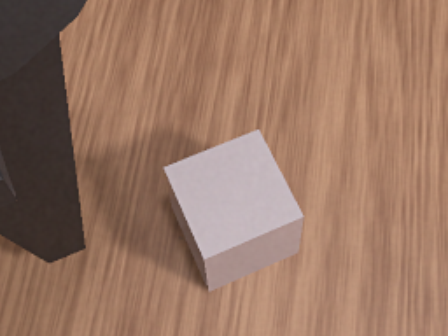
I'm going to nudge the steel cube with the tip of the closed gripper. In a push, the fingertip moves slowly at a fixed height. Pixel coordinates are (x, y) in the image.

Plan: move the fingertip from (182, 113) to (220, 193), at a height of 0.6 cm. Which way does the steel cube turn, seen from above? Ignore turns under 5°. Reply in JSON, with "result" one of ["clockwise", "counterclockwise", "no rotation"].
{"result": "no rotation"}
